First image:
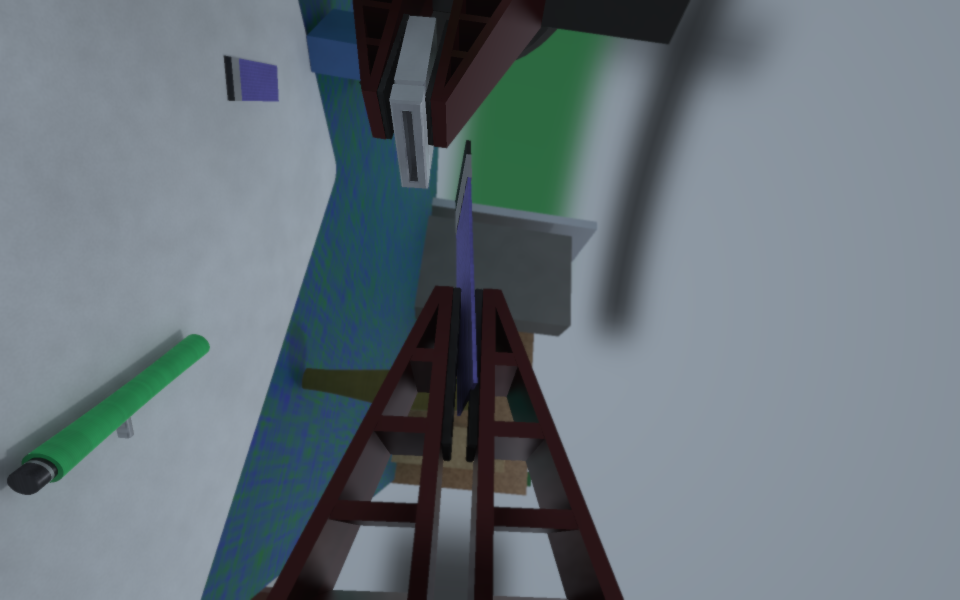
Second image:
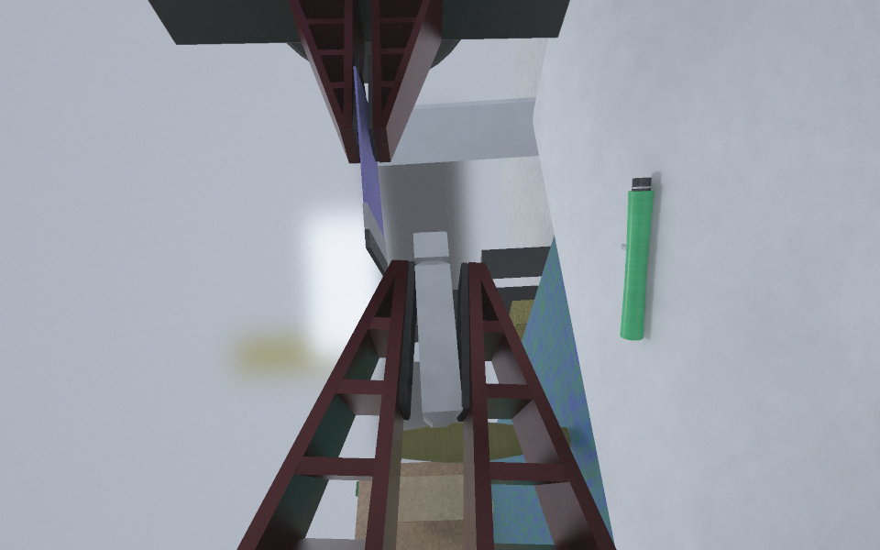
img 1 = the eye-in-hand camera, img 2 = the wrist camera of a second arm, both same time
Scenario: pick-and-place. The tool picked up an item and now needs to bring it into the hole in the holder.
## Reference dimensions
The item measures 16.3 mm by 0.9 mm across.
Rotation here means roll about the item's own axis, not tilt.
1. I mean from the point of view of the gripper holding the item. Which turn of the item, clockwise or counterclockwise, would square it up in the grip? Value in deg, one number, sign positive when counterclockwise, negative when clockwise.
7

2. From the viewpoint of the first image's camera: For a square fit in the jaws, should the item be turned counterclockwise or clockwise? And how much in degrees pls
counterclockwise, 7°
